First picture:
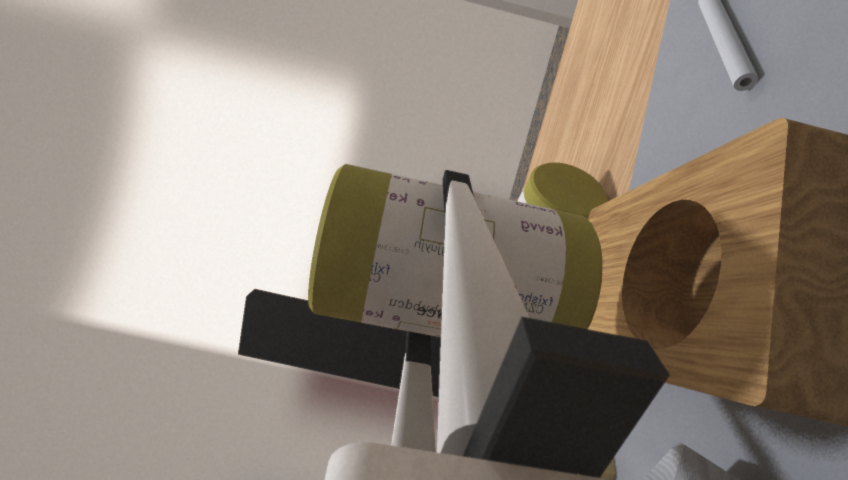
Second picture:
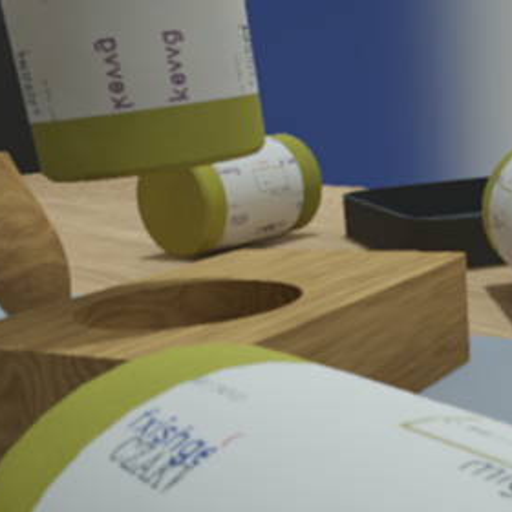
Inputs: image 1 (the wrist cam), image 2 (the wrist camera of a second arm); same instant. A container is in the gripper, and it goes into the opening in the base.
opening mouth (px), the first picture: (663, 273)
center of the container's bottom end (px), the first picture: (566, 286)
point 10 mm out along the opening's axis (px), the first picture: (640, 267)
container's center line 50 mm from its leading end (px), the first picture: (451, 262)
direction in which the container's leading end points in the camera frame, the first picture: [0.97, 0.20, 0.10]
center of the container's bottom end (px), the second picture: (157, 165)
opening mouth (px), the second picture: (189, 302)
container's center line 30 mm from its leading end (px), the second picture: (134, 47)
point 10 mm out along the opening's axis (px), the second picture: (184, 265)
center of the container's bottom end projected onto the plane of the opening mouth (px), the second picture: (176, 293)
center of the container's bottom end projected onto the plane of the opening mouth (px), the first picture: (645, 304)

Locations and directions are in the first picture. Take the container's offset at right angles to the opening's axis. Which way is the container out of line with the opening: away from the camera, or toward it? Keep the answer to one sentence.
It is out of line away from the camera.

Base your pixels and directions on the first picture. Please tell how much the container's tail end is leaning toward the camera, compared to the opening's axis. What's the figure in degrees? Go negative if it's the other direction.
3

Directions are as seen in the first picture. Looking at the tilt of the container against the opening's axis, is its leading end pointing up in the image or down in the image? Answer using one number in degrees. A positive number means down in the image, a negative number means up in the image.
-1

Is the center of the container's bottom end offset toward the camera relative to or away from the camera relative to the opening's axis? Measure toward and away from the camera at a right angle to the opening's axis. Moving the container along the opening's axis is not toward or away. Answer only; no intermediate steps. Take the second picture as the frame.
away

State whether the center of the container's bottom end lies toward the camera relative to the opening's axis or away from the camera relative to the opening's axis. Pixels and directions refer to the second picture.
away
